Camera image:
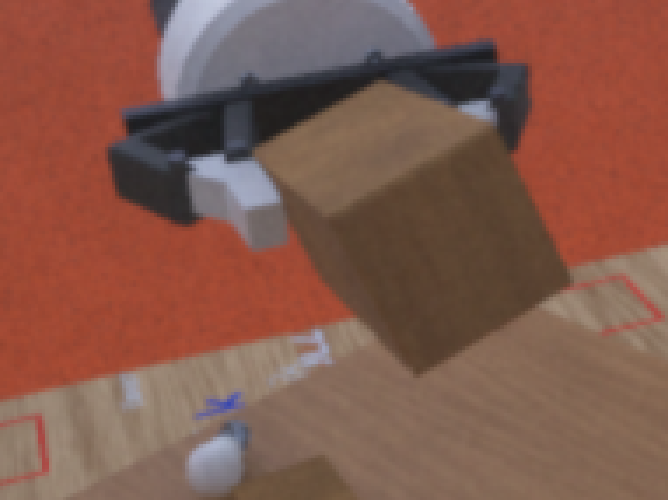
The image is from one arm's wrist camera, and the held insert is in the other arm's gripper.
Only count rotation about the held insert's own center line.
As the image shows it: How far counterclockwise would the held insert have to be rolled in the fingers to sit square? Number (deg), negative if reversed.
-17
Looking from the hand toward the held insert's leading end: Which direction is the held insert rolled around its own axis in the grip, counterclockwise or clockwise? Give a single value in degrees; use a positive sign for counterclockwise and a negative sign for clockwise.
-17
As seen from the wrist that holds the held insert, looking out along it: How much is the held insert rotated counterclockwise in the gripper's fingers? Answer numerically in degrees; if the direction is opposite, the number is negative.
-17
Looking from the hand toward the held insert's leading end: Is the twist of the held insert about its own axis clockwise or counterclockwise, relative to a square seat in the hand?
Clockwise
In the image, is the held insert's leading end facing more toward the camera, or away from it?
Toward
